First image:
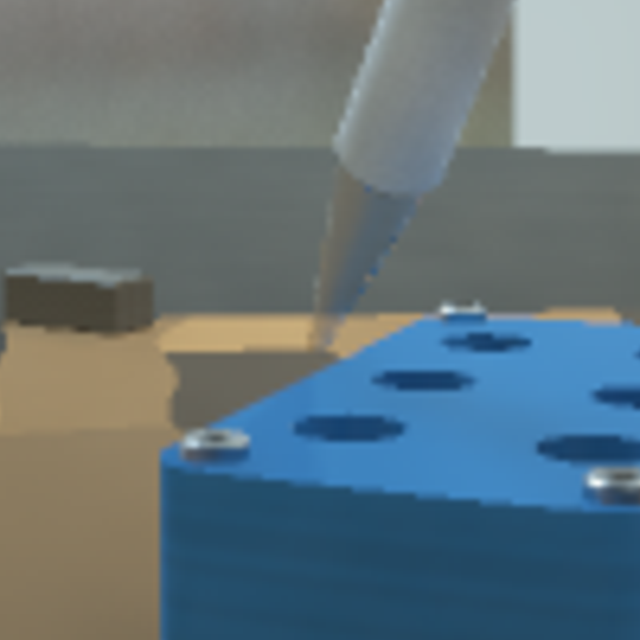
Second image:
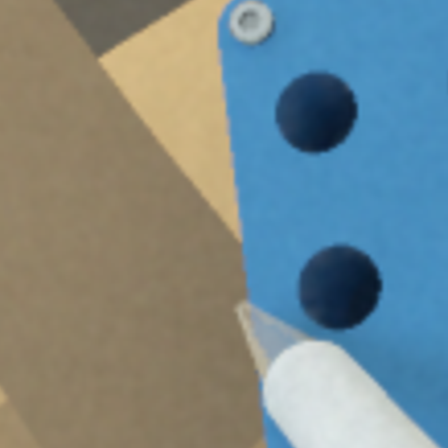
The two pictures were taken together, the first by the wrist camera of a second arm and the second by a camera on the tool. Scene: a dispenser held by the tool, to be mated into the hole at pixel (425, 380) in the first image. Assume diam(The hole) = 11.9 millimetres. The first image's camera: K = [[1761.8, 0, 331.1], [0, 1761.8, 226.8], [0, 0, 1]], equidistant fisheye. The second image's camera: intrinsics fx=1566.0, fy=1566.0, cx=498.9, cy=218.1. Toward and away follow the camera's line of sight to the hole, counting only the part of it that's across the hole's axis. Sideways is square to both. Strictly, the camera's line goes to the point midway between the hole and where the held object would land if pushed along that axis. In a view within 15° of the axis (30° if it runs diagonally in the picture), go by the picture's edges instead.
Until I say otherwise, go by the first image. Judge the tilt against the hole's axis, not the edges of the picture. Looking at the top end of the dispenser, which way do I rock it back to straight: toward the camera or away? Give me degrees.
Away from the camera, 38°

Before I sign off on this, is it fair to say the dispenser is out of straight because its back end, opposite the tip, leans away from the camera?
No

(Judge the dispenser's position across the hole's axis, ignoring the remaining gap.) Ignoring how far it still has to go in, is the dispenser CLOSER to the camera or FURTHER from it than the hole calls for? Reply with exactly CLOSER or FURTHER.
FURTHER

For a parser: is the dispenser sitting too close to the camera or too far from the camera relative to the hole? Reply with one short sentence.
It is too far from the camera.

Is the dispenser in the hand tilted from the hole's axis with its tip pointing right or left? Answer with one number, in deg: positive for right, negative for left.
-15

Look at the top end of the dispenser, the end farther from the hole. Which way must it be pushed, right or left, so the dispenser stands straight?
Left
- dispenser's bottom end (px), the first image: x=314, y=349
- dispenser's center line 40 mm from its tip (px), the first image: x=415, y=91
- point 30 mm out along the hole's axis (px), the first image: x=429, y=113
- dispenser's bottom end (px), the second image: x=244, y=308
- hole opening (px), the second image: x=339, y=287
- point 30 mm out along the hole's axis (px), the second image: x=279, y=253
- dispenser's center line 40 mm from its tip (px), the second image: x=333, y=413
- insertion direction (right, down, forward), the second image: [0.14, 0.18, 0.97]
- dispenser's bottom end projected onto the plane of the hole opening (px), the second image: x=250, y=311
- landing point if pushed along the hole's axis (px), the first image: x=314, y=373

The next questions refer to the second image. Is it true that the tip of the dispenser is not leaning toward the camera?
Yes

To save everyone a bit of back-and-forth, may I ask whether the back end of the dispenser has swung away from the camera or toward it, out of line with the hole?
Toward
